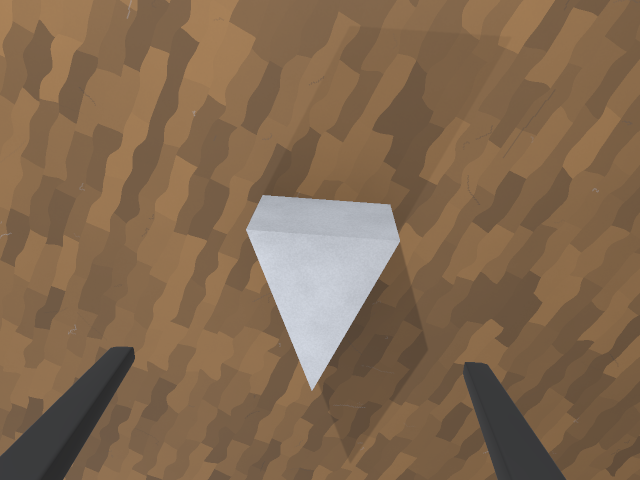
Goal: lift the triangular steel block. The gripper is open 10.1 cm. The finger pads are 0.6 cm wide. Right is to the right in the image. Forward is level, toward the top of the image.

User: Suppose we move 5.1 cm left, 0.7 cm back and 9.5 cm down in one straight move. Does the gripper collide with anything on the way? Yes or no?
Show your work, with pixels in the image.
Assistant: Path of the gripper's tip: [297, 360] to [212, 248]
Height above the table: 10.6 cm to 1.1 cm
After 7.0 cm, a finger hits the triangular steel block at [351, 286].
Answer: Yes

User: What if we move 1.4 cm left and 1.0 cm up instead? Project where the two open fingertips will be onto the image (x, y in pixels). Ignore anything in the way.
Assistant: [72, 372] and [420, 388]

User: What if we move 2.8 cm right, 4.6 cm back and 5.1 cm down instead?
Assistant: [258, 370] and [489, 380]

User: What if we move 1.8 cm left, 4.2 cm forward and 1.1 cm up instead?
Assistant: [23, 243] and [422, 259]
